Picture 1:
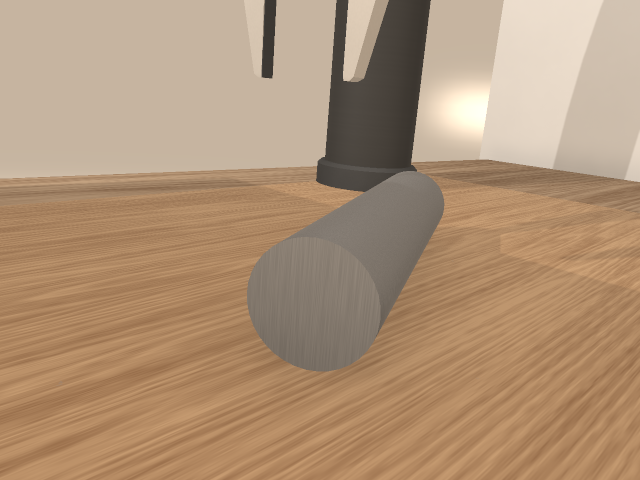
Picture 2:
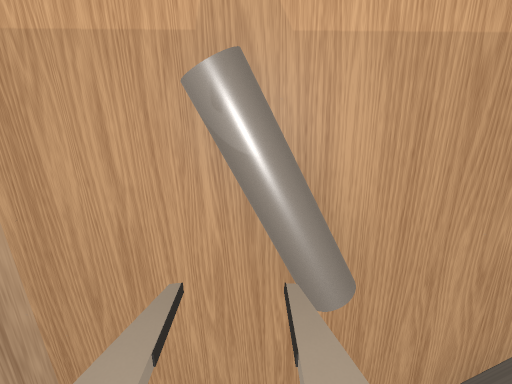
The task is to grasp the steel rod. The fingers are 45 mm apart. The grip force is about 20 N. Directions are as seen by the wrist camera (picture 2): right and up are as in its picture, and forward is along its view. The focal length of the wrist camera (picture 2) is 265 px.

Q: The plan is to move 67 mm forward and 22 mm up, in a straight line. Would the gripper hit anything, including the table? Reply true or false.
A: true
